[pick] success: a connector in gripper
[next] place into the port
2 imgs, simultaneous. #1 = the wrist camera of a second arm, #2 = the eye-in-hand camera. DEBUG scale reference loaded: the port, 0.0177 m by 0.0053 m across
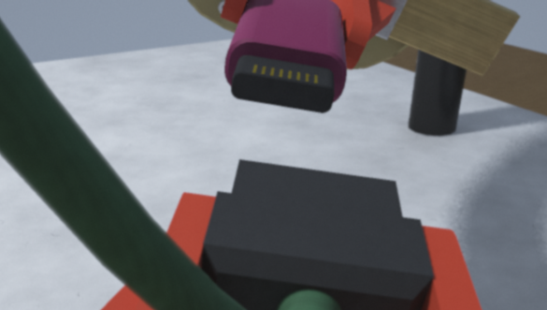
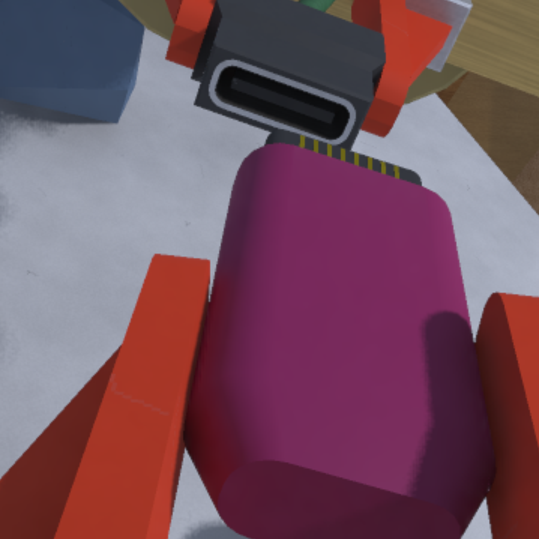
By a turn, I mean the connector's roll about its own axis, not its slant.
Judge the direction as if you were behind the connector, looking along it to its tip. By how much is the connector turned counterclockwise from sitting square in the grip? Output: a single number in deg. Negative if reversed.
-12

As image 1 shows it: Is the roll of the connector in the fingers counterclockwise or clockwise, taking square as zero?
counterclockwise
